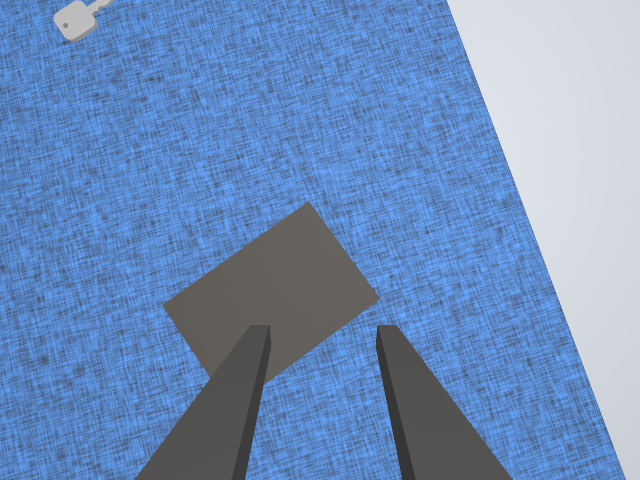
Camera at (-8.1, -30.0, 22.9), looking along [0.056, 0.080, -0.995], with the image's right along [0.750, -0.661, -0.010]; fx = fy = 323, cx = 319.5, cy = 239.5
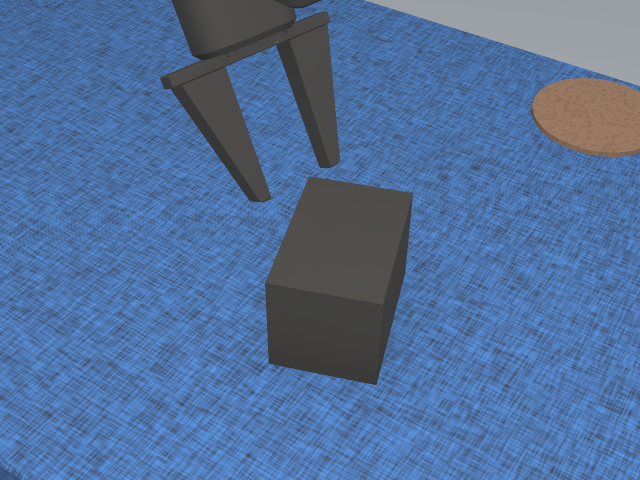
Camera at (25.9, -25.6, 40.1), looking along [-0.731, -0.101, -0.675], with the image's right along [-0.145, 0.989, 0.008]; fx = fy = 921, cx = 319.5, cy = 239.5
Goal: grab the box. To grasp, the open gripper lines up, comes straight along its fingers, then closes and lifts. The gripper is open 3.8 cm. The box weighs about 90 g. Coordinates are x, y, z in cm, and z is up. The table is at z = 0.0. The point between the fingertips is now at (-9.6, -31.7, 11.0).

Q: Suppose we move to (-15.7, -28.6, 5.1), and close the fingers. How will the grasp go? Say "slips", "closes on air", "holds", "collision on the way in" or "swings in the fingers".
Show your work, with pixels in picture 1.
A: Open fingertips: (165, 346) and (235, 346)
Their height above the table: 5.1 cm
Way in: a finger hits the box at (236, 378).
Answer: collision on the way in

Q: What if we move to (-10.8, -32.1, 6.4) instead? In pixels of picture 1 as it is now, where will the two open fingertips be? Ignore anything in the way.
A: (272, 337) and (348, 337)

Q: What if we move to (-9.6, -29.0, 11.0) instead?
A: (222, 277) and (325, 277)

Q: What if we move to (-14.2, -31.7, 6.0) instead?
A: (218, 376) and (293, 376)

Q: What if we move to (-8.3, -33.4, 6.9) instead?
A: (327, 326) and (406, 327)

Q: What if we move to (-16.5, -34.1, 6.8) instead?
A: (207, 453) and (287, 454)

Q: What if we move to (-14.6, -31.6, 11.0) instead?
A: (161, 427) and (269, 428)

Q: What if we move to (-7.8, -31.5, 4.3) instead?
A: (312, 287) and (379, 287)
